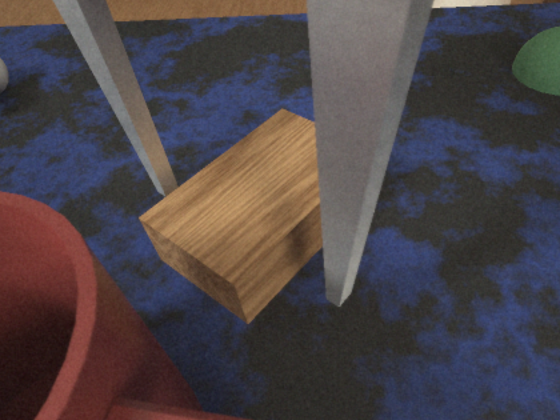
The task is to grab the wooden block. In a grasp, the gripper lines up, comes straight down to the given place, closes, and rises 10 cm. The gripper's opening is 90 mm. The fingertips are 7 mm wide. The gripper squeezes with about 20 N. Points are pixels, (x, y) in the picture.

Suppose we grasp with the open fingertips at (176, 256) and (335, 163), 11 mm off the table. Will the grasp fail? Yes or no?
Yes
